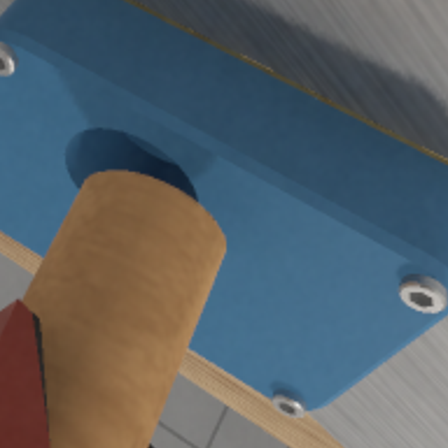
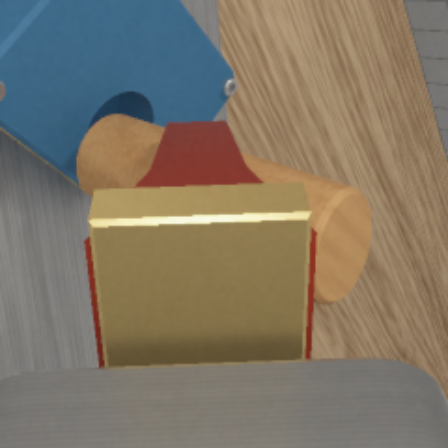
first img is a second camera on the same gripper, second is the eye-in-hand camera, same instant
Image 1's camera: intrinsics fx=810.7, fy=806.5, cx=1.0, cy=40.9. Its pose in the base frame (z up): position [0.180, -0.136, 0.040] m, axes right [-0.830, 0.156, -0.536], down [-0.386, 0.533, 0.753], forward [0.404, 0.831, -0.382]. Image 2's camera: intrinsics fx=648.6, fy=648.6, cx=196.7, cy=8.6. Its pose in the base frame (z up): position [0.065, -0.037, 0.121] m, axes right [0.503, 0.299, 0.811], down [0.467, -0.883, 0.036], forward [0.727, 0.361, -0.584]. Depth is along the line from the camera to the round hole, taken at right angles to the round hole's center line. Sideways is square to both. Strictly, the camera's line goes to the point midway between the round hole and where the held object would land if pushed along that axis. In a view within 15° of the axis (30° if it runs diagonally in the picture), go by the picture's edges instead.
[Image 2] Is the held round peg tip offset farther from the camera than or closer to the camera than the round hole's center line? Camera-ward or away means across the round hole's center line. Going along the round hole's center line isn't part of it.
Closer
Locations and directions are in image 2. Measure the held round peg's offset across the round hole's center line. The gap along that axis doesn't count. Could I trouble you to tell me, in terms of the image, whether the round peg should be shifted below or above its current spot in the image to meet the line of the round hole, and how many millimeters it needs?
Above, 7 mm
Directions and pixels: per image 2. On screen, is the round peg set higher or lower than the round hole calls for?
lower
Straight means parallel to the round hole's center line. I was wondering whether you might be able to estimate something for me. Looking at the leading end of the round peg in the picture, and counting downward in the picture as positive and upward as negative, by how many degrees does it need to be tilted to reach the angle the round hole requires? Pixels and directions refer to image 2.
-9°
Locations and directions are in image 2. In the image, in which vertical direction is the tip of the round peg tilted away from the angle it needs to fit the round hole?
Down
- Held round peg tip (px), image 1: (154, 212)
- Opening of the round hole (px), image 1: (129, 183)
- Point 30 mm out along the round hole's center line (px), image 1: (41, 327)
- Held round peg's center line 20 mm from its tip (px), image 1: (100, 329)
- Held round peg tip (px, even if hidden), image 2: (108, 155)
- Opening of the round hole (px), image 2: (120, 131)
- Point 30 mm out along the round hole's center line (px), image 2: (189, 176)
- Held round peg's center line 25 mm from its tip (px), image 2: (172, 180)
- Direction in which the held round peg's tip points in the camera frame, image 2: [-0.73, -0.09, 0.68]
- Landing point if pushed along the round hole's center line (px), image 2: (92, 143)
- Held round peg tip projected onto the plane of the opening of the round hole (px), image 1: (175, 176)
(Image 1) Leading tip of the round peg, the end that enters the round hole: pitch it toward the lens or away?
Away
